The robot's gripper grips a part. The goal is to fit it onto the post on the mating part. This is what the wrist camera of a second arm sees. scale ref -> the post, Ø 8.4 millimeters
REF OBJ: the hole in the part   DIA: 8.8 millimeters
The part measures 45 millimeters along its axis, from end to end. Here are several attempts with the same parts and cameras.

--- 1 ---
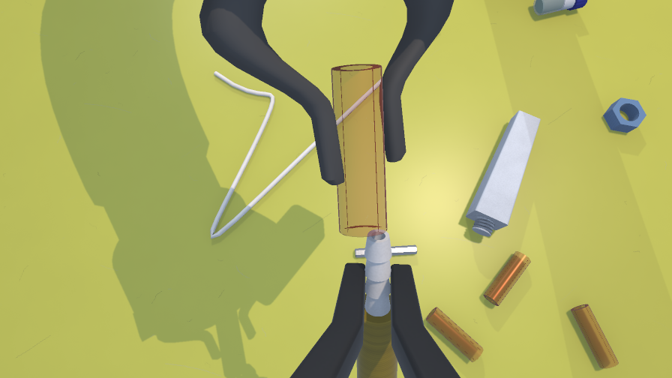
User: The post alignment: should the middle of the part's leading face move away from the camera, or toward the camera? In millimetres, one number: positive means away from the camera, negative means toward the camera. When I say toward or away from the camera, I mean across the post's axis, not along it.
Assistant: 3.7
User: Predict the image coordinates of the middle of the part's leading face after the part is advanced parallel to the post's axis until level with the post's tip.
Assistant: (363, 243)

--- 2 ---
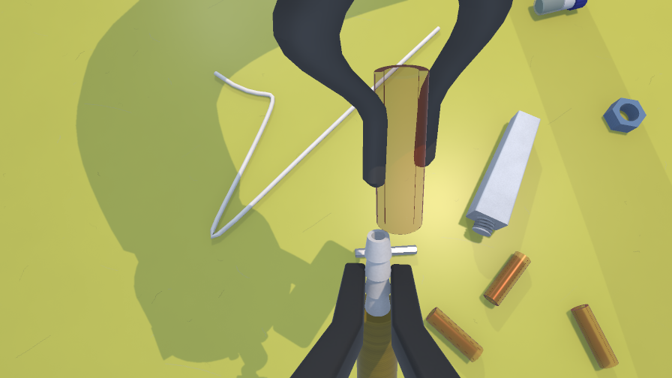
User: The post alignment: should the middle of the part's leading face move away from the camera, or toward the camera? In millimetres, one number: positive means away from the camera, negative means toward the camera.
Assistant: -4.3
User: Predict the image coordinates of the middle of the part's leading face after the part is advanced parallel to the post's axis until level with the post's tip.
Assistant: (398, 228)

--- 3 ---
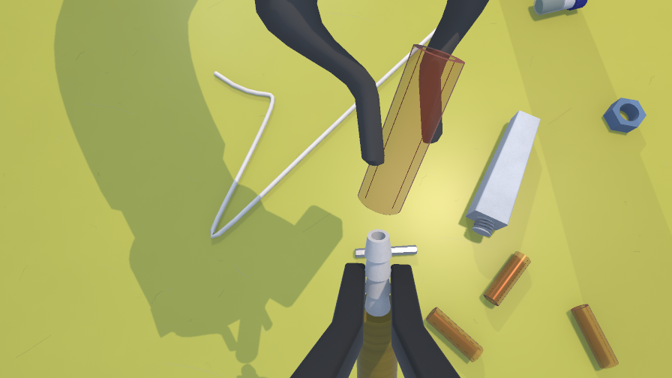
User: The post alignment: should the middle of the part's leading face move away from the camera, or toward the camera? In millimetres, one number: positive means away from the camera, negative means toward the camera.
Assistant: -5.8
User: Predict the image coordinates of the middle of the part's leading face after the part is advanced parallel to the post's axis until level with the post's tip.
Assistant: (379, 224)

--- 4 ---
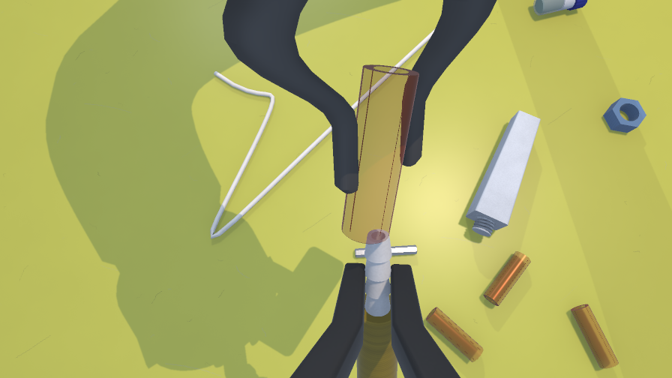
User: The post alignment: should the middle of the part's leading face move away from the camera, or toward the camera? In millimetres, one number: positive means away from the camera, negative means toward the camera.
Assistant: 3.8
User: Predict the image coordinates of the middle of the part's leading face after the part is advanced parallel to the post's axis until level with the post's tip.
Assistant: (365, 243)

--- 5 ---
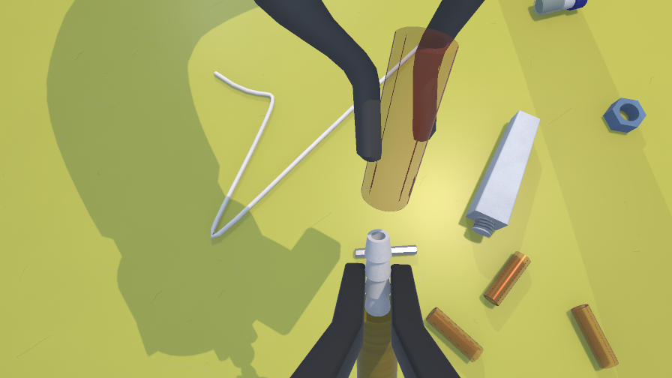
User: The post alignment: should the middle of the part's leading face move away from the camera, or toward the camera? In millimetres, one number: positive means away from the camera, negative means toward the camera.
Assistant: -0.8
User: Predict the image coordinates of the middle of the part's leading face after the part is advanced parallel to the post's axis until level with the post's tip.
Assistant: (384, 234)

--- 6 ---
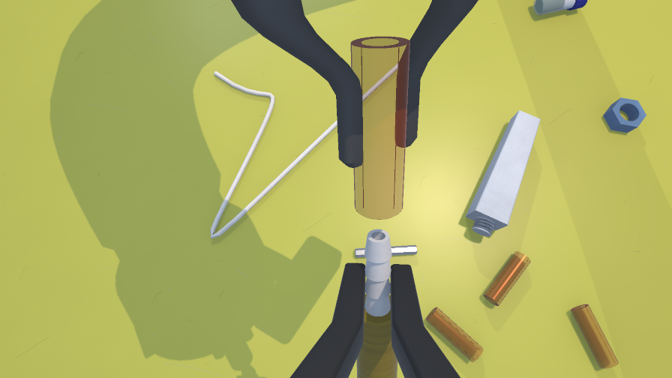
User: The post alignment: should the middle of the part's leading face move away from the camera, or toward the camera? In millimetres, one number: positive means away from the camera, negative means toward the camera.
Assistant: 0.0
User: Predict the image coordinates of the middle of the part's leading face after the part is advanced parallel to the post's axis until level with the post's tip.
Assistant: (378, 235)

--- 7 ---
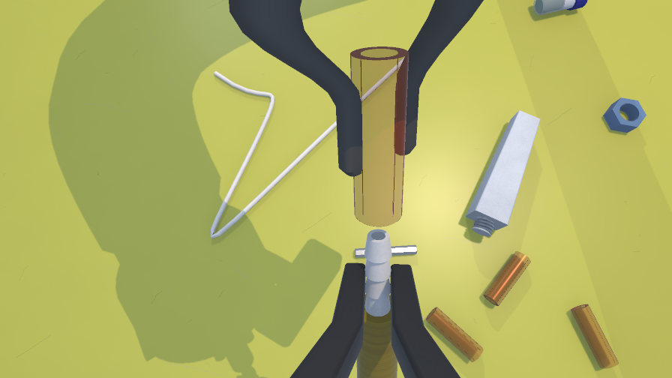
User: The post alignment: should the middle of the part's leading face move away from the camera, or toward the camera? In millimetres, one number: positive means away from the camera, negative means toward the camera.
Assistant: -0.1
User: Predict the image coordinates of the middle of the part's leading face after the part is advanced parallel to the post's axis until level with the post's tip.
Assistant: (377, 235)

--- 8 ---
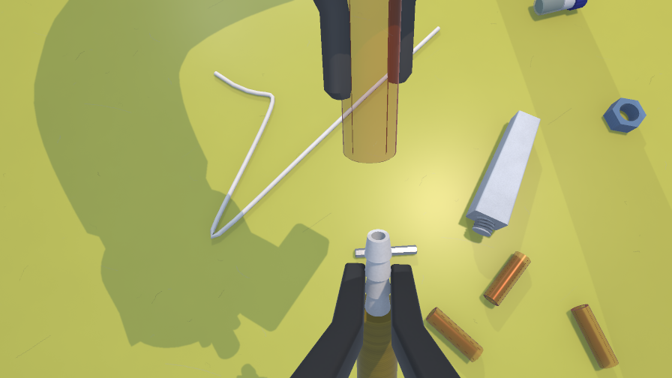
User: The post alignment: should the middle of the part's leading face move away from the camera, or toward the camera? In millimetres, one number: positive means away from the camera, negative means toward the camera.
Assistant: 2.3
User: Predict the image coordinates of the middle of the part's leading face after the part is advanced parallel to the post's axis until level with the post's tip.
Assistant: (369, 240)
